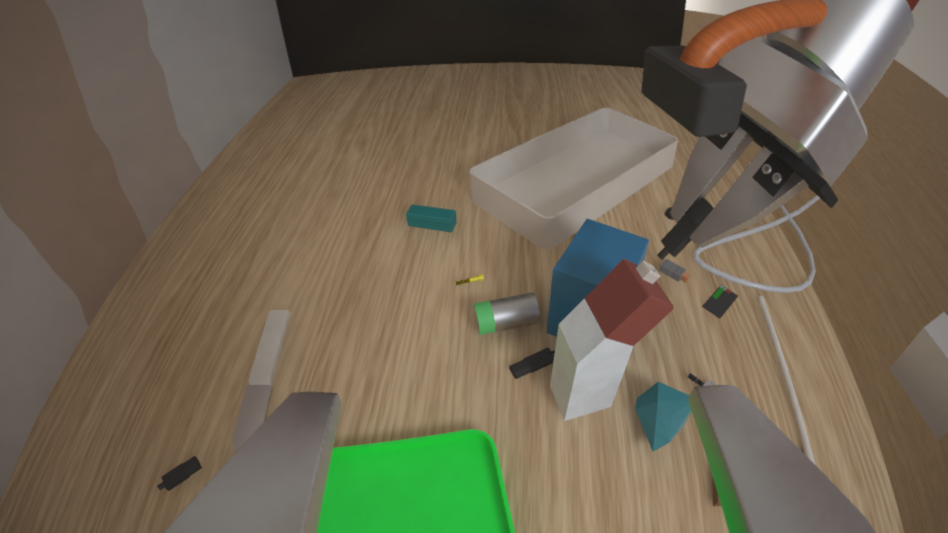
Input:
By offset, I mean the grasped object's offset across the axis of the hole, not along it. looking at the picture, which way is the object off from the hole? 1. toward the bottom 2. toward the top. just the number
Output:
2
